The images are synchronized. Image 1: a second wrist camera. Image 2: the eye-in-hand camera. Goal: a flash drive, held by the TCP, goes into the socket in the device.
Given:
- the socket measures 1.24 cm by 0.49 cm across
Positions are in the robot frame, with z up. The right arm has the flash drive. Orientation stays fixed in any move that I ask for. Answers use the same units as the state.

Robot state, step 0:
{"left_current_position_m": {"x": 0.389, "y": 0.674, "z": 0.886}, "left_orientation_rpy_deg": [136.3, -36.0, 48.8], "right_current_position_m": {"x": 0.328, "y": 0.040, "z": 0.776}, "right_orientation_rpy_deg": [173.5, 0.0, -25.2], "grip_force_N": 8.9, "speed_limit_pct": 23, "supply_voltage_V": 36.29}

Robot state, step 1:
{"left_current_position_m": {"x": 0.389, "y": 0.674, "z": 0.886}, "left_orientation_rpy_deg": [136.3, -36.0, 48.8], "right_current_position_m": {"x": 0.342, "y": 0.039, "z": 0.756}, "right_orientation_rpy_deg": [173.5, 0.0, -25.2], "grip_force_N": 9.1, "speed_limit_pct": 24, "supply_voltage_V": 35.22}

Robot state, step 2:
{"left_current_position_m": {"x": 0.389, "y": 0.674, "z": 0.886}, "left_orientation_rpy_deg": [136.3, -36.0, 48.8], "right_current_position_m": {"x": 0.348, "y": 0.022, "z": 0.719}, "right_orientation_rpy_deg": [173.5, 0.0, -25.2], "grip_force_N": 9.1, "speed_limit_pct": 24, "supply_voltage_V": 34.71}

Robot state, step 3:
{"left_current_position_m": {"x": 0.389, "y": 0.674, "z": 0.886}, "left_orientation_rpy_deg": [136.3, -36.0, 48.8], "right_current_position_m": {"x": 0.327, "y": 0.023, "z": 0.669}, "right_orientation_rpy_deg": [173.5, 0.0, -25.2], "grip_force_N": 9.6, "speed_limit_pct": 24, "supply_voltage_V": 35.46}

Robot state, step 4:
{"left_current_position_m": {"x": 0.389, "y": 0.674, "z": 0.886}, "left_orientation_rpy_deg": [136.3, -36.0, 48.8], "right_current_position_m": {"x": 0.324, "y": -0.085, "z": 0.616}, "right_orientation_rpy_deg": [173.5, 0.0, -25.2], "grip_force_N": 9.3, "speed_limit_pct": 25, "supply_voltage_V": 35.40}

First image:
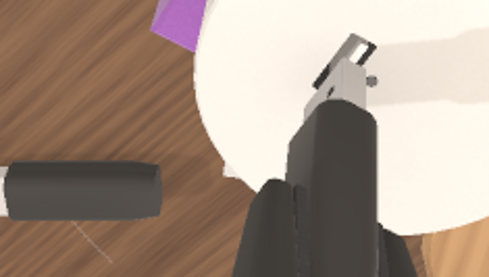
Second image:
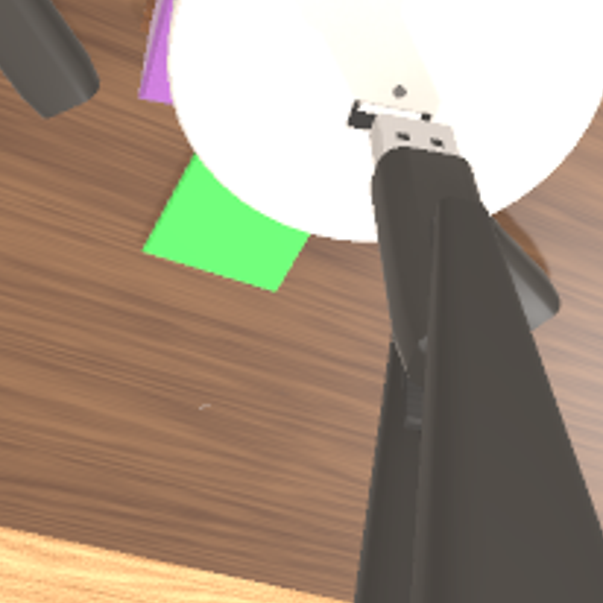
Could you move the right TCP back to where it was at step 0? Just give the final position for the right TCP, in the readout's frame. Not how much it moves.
{"x": 0.328, "y": 0.040, "z": 0.776}

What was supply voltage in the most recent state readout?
35.40 V

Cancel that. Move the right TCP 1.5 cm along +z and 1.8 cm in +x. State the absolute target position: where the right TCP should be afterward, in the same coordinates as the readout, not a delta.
{"x": 0.342, "y": -0.085, "z": 0.631}

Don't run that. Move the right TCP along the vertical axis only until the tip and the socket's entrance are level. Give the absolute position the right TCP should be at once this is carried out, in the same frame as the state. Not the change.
{"x": 0.324, "y": -0.085, "z": 0.614}
